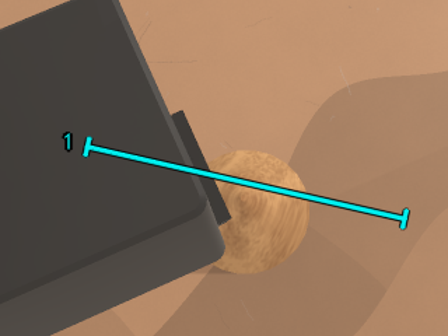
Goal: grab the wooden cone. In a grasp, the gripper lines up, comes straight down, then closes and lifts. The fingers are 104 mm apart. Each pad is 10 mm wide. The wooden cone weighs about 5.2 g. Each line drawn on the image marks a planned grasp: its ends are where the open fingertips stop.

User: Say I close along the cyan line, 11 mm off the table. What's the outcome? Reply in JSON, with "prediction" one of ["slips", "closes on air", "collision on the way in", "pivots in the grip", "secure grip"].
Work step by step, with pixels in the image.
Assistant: Open fingertips: [87, 146] and [404, 218]
Way in: clear.
The fingers overlap it by 7 mm from their tips.
They meet a corner or a slope.
That's too steep for friction to hold.
Answer: {"prediction": "slips"}
